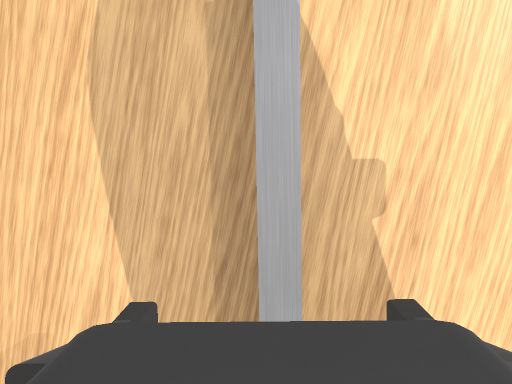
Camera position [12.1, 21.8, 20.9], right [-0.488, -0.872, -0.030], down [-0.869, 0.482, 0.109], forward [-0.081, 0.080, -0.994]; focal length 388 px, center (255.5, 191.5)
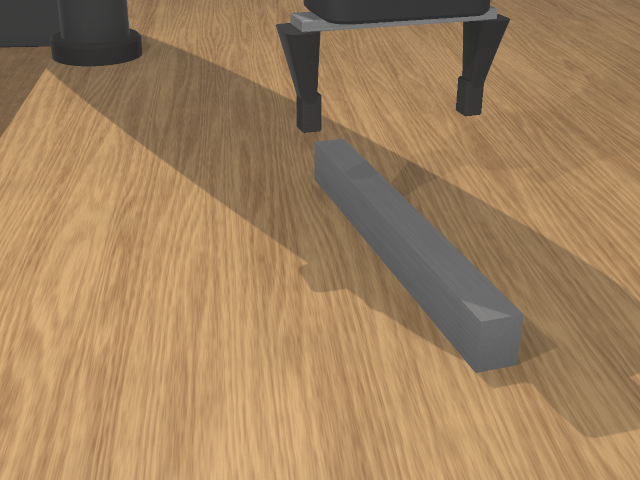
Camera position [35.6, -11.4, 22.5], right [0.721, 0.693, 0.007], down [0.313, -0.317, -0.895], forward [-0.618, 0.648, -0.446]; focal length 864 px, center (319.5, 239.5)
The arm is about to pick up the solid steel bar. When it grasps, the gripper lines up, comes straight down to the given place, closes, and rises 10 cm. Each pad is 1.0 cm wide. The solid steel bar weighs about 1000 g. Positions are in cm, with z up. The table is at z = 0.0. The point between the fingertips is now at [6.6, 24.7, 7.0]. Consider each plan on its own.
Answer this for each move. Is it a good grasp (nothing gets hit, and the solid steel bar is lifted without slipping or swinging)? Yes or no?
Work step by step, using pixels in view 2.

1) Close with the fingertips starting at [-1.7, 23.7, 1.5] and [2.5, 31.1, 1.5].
Open fingertips: [277, 177] and [401, 163]
Their height above the table: 1.5 cm
Way in: clear.
The fingers overlap it by 1.2 cm from their tips.
Width at the pads: 2.0 cm
Once gripped, the pads press on it head-on.
Weight: about 1000 g
Center of mass: [396, 232], 9.4 cm horizontally from the middle of where it's gripped
That's more twist than the pads can resist.
Answer: No

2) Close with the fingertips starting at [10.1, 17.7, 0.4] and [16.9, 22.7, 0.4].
Open fingertips: [350, 289] and [517, 302]
Their height above the table: 0.4 cm
Way in: clear.
The fingers overlap it by 2.3 cm from their tips.
Width at the pads: 2.7 cm
Once gripped, the pads press on it about 25° from head-on.
Weight: about 1000 g
Center of mass: [396, 232], 5.7 cm horizontally from the middle of where it's gripped
That's more twist than the pads can resist.
Answer: No
